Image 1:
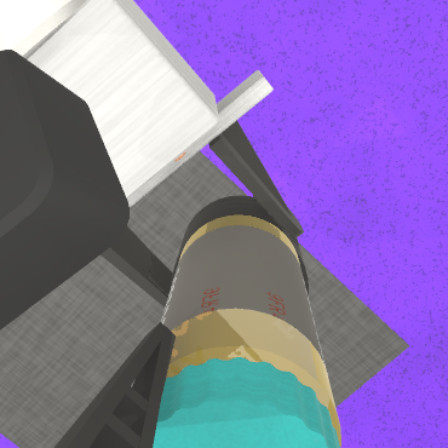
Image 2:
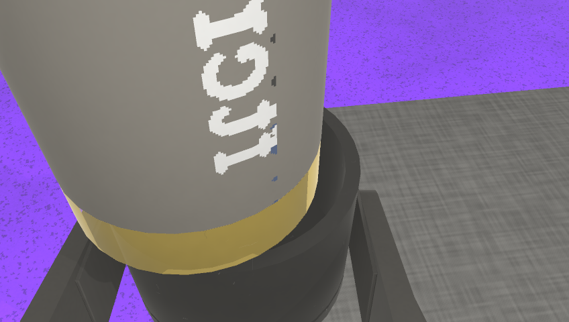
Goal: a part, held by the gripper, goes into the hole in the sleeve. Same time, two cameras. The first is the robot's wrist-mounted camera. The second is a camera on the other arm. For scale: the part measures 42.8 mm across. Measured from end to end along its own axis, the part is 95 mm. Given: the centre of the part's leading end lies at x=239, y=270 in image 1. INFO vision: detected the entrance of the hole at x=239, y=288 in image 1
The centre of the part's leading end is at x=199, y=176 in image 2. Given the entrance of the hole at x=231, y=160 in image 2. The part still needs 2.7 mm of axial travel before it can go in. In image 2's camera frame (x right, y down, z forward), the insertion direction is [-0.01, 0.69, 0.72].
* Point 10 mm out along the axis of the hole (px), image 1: x=239, y=302
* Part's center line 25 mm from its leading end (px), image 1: x=238, y=305
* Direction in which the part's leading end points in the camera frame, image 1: [0.05, -0.22, 0.98]
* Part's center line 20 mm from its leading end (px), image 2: x=183, y=88
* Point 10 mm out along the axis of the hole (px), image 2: x=227, y=121
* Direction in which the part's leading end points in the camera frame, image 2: [-0.01, 0.69, 0.72]
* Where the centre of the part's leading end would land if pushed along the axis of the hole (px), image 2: x=201, y=186
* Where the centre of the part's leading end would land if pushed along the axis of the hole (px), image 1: x=239, y=267

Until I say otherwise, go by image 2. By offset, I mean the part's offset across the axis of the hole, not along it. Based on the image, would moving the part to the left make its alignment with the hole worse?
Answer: Yes

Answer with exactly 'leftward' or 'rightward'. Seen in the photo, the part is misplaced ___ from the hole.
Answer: leftward

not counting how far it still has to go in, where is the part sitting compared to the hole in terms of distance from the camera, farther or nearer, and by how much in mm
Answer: nearer, 6 mm

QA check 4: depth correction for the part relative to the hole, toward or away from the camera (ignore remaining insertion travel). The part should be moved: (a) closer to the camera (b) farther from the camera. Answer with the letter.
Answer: b
